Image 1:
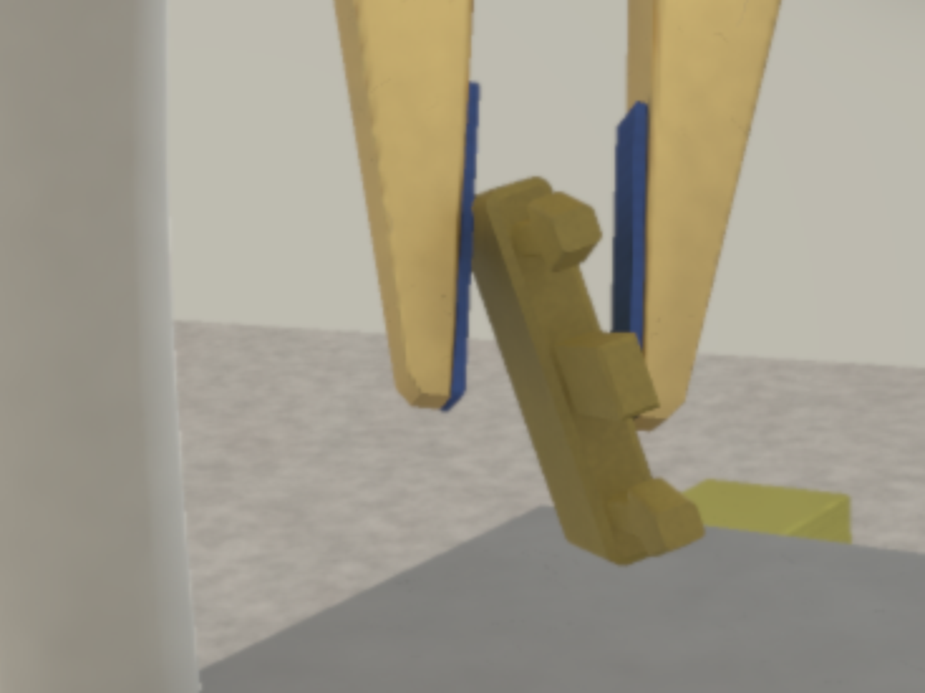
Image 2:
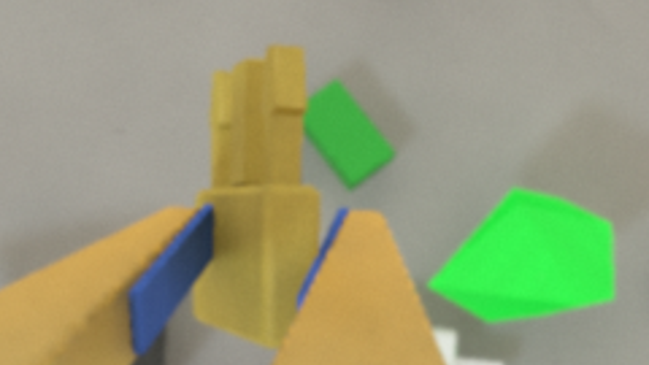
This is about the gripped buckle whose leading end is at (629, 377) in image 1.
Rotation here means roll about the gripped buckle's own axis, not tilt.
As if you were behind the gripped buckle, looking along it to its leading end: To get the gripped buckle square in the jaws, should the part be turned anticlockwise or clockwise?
anticlockwise
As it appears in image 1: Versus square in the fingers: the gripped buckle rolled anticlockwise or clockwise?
anticlockwise
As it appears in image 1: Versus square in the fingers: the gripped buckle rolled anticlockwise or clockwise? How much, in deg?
anticlockwise, 26 degrees
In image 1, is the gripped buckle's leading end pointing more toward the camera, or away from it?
toward
